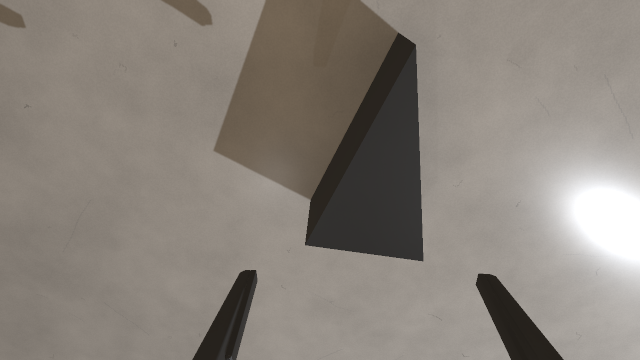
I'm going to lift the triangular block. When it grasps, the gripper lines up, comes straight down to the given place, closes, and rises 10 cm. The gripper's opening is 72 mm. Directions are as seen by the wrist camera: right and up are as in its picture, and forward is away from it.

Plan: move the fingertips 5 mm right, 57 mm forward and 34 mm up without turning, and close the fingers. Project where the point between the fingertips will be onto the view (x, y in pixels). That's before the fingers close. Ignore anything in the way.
(360, 175)

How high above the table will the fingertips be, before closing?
21 mm

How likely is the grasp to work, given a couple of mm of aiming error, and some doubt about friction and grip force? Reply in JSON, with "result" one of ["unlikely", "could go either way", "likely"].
{"result": "likely"}

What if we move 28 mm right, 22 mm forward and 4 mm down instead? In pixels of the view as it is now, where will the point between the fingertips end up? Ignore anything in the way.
(430, 272)

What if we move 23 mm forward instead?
(358, 261)
